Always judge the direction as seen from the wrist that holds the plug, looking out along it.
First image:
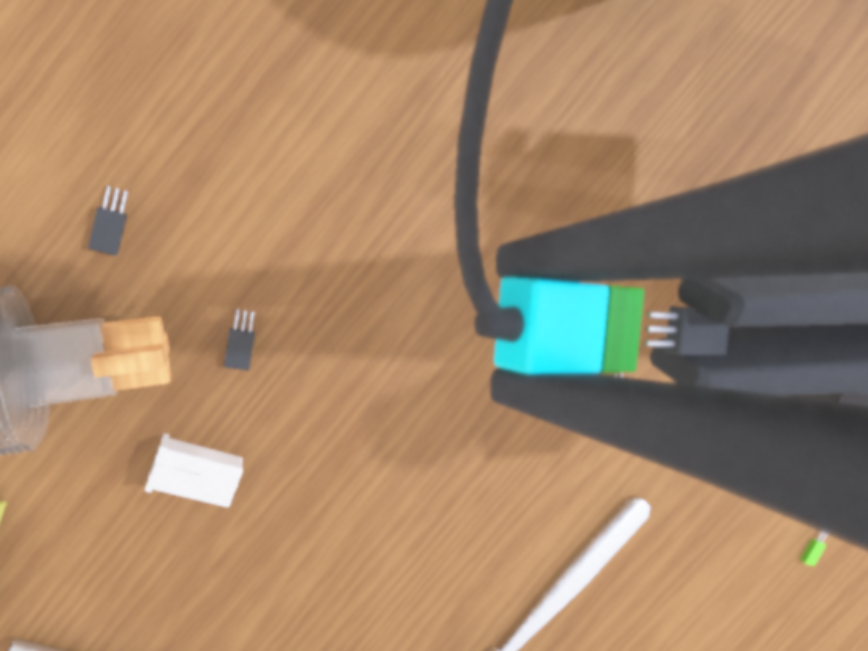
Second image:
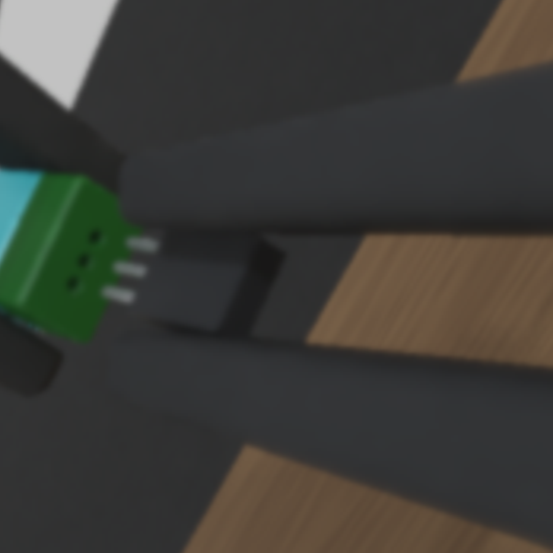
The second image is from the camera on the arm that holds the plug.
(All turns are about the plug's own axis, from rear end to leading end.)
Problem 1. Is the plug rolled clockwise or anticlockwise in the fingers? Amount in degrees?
23° clockwise

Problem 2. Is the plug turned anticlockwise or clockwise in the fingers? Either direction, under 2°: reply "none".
Clockwise
